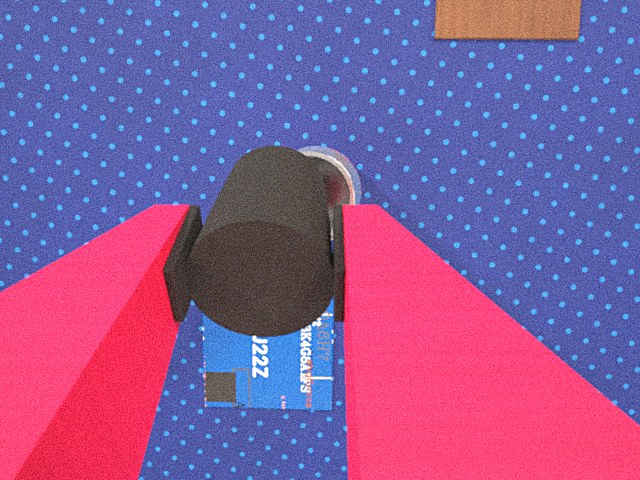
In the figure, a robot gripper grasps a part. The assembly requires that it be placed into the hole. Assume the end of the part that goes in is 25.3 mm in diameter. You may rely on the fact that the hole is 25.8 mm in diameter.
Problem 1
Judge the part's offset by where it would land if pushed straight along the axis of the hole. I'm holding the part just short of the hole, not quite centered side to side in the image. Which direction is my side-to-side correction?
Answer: Rightward.
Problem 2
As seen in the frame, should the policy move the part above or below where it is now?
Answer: Below
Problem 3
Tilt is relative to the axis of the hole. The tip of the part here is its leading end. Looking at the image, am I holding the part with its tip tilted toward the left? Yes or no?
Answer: Yes
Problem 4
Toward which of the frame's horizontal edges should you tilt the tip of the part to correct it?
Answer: Toward the bottom edge
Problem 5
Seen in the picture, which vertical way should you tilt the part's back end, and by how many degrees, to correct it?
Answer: Up, 26.1°
